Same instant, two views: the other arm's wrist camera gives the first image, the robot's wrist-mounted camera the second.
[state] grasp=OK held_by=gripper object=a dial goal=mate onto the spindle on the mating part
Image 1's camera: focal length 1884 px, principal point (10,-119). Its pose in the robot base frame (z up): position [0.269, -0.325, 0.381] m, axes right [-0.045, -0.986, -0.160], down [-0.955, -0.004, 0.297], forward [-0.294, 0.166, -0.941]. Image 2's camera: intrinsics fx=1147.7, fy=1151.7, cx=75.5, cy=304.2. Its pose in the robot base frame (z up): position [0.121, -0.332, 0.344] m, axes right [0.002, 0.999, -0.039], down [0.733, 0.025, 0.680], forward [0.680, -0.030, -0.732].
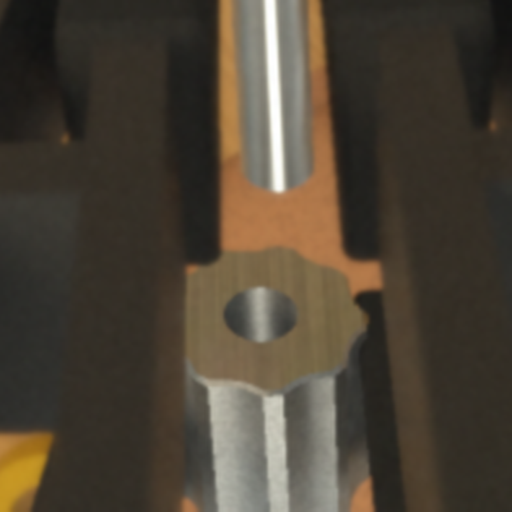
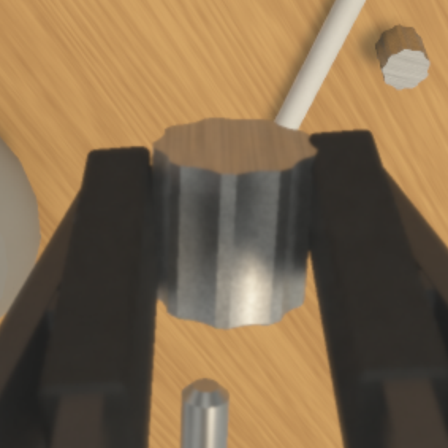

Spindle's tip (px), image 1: (278,178)
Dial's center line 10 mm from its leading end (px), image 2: (231,200)
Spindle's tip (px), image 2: (205,385)
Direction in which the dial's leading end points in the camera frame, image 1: [-0.11, -0.85, -0.52]
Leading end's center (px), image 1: (260,314)
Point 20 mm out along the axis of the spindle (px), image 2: (212,210)
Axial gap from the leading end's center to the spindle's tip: 0.0116 m
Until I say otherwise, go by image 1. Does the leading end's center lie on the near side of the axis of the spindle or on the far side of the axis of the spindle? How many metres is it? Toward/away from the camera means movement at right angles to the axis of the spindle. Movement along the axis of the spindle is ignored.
0.0012 m to the near side
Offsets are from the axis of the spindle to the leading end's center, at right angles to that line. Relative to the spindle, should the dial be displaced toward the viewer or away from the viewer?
Away from the viewer
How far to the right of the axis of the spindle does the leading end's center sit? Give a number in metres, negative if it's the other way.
-0.0017
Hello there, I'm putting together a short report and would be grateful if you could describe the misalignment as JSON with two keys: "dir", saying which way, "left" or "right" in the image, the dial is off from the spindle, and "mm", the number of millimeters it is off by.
{"dir": "left", "mm": 1.7}
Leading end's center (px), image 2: (227,293)
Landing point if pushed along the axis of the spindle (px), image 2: (222,392)
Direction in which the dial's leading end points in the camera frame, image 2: [0.02, 0.88, 0.47]
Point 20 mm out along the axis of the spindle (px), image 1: (288,383)
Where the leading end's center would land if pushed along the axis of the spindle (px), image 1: (253,191)
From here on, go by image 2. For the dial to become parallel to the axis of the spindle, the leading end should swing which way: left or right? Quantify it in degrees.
0 degrees
